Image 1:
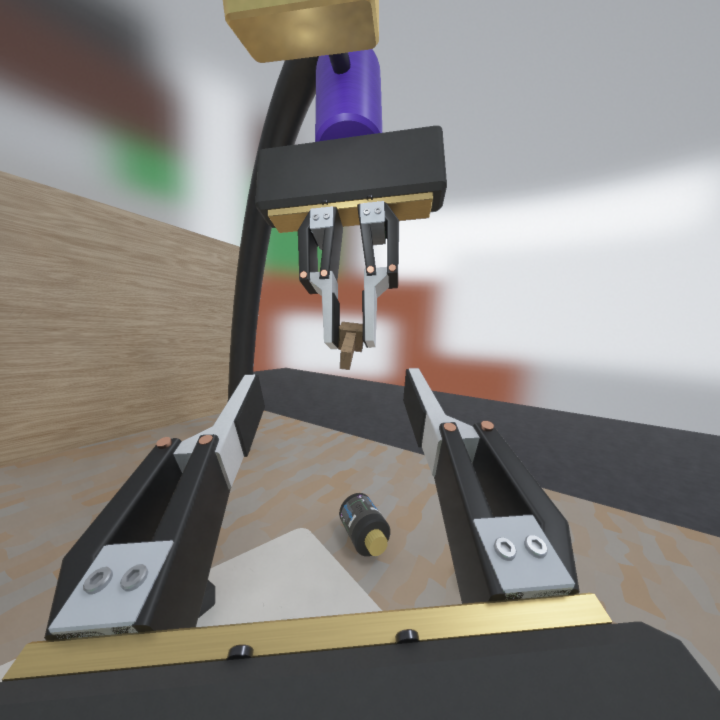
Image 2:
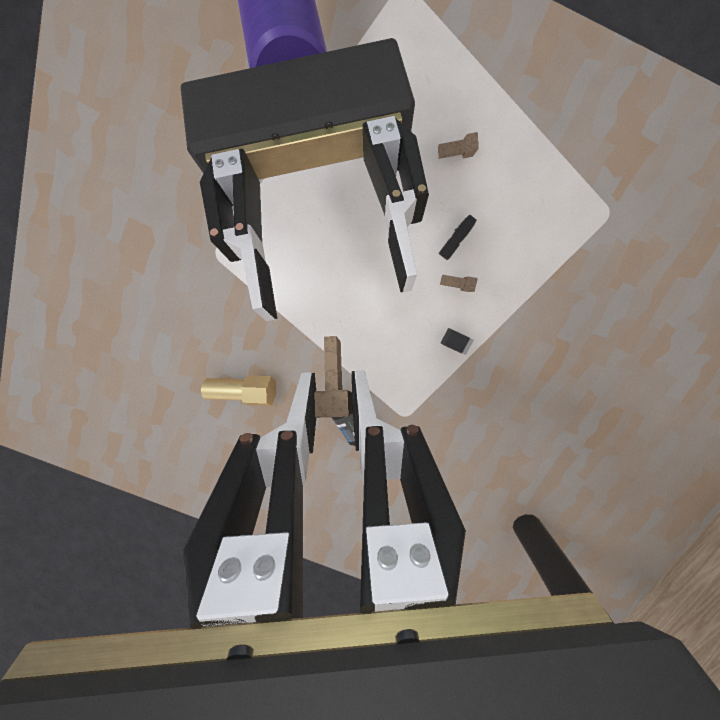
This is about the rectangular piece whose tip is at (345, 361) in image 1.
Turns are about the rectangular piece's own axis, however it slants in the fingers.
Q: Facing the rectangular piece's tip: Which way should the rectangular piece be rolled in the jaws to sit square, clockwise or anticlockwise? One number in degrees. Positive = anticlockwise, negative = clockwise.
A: 10
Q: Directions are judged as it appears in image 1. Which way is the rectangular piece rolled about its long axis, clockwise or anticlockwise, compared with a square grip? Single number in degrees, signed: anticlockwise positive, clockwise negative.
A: -10
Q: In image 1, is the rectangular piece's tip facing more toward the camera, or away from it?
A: toward
